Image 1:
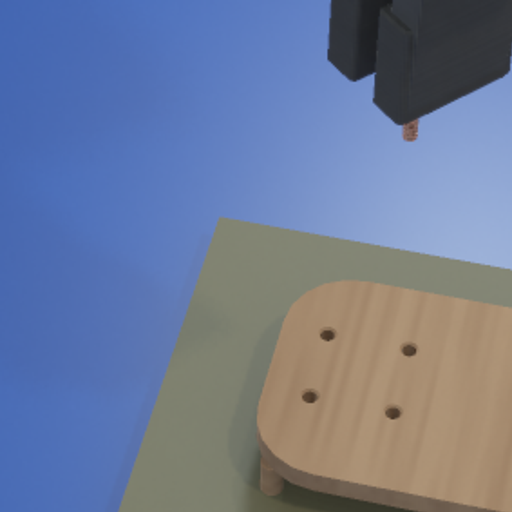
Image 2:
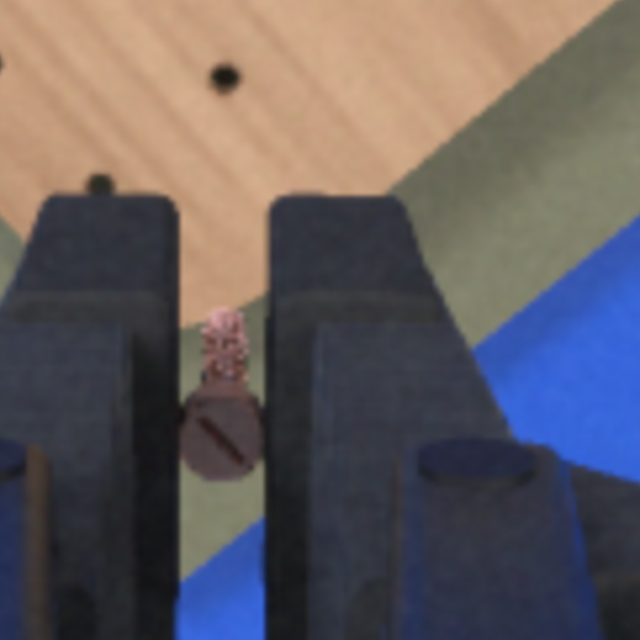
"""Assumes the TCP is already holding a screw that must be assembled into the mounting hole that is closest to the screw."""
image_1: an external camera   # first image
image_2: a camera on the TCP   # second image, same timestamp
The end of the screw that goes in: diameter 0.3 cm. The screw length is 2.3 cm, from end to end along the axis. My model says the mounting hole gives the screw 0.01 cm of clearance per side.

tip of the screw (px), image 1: (409, 136)
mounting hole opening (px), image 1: (393, 411)
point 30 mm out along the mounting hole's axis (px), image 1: (400, 317)
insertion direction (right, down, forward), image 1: [0.00, 0.72, 0.70]
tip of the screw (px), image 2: (226, 326)
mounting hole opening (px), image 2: (225, 80)
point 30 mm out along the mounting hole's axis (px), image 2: (223, 141)
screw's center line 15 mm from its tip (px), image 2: (223, 398)
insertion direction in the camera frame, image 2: [0.02, -0.33, 0.94]
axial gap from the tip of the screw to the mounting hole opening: 8.27 cm
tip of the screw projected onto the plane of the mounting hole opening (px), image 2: (230, 97)
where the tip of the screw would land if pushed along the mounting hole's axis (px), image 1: (387, 417)
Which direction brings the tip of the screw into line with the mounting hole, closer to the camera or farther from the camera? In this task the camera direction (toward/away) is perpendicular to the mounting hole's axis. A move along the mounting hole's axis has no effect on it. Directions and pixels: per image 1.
farther
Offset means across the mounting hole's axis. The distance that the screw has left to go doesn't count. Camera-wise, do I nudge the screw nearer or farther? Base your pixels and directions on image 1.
farther
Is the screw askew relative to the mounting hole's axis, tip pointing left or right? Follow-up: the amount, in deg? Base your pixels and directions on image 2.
0 degrees
